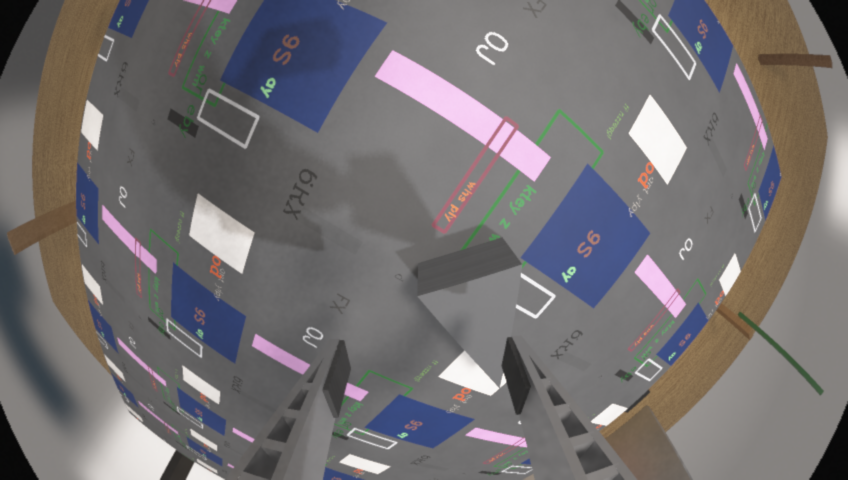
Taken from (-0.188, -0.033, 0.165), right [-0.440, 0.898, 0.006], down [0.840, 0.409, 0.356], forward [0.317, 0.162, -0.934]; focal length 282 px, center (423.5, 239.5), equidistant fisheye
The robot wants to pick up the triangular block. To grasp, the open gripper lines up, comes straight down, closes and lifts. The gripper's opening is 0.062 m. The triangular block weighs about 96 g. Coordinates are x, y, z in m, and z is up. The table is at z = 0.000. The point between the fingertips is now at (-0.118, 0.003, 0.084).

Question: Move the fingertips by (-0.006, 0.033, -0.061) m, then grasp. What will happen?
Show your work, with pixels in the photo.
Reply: Open fingertips: (426, 295) and (527, 291)
Their height above the table: 0.023 m
Way in: a finger hits the triangular block at (426, 306).
Answer: A finger hits the triangular block on the way in.

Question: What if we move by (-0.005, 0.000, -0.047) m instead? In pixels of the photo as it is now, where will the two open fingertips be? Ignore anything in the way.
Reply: (370, 286) and (487, 284)

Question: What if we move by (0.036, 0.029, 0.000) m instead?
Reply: (382, 417) and (506, 412)

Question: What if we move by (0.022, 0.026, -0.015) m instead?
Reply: (390, 379) and (513, 373)

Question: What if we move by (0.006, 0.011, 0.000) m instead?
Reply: (368, 372) and (515, 367)
